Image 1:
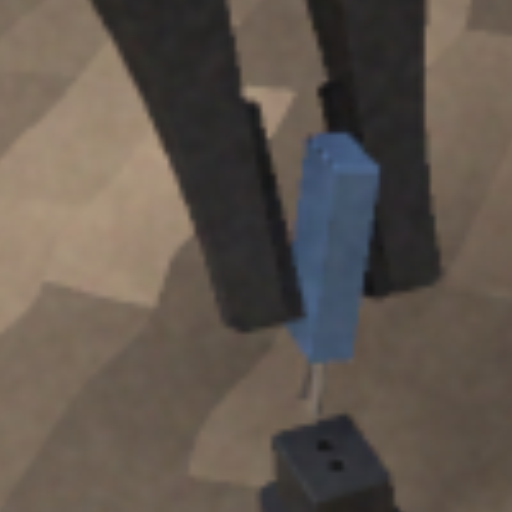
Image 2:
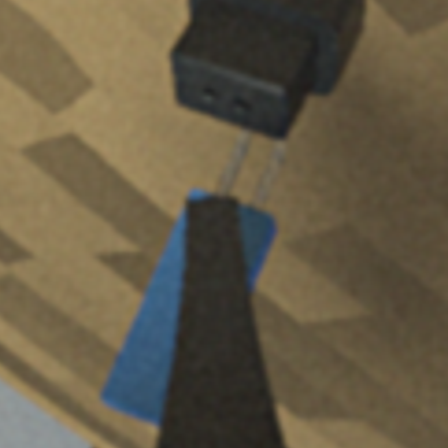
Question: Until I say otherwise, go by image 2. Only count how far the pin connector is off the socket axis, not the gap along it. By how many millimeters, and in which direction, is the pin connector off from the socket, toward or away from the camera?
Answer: 2 mm toward the camera
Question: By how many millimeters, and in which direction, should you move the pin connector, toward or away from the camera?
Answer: 2 mm away from the camera
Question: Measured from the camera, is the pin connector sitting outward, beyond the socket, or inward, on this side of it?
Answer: Inward
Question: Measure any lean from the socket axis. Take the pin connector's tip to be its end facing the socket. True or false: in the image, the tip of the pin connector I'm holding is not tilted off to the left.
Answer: False
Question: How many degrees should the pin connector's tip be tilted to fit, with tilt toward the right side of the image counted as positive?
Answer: 6°
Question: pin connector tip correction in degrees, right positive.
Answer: 6
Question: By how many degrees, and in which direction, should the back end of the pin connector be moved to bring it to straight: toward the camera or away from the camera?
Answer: 11°, toward the camera
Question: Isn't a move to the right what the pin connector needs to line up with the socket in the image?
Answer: No
